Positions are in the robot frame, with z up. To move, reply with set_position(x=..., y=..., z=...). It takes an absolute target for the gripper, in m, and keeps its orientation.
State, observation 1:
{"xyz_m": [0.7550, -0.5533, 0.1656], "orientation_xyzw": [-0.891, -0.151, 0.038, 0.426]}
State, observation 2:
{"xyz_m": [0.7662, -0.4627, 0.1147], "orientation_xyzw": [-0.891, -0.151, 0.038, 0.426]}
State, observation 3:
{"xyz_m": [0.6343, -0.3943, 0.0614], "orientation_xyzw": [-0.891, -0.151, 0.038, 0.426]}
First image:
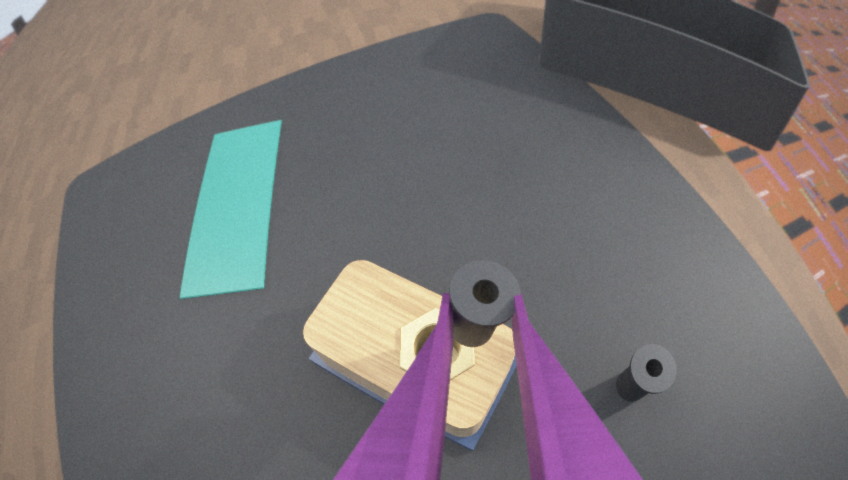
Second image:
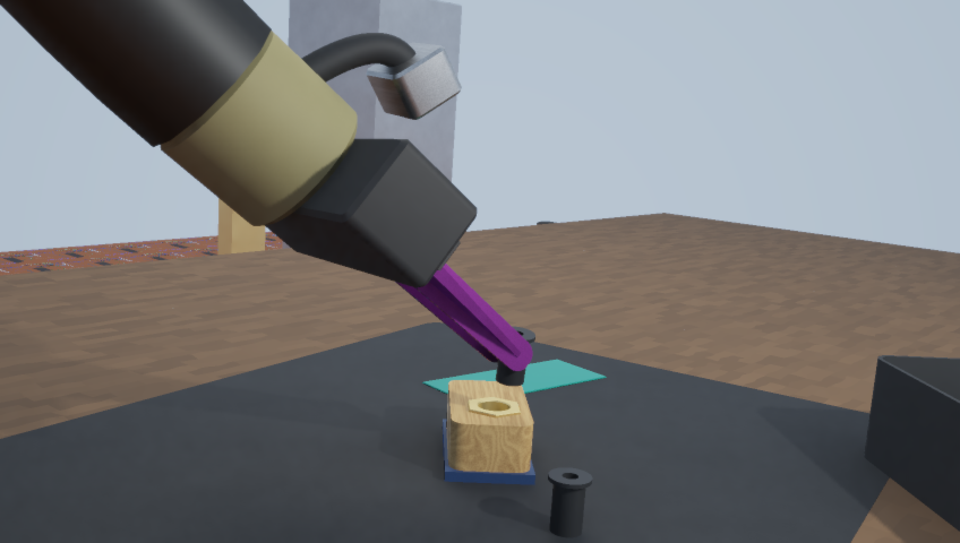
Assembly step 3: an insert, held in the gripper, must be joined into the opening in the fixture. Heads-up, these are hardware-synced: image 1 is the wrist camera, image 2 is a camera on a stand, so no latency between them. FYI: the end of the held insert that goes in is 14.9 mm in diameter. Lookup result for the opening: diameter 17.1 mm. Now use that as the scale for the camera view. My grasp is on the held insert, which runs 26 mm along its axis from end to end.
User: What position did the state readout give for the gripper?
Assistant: [0.6343, -0.3943, 0.0614]

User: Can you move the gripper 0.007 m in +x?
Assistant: set_position(x=0.6413, y=-0.3943, z=0.0614)
